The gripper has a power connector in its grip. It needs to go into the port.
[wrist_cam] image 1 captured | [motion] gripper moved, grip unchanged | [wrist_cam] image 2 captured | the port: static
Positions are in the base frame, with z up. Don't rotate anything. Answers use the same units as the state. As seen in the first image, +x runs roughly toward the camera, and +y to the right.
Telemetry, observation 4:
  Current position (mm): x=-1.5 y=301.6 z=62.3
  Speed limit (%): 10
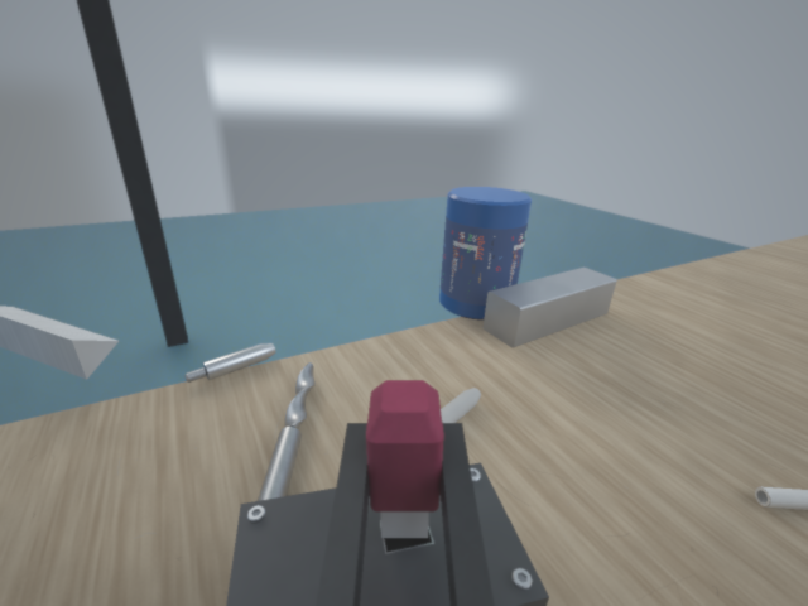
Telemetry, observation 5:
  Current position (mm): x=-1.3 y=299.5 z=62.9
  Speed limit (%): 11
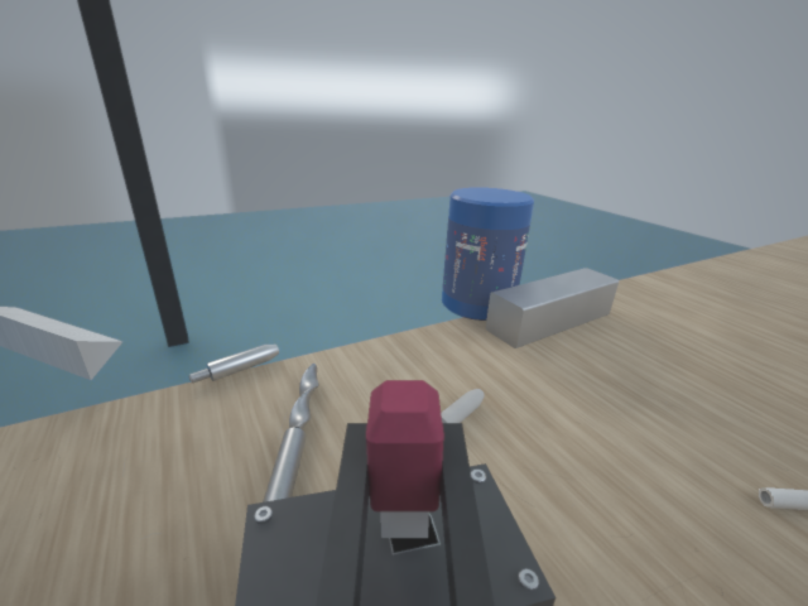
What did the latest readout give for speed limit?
11%
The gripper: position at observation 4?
x=-1.5 y=301.6 z=62.3
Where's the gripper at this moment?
x=-1.3 y=299.5 z=62.9
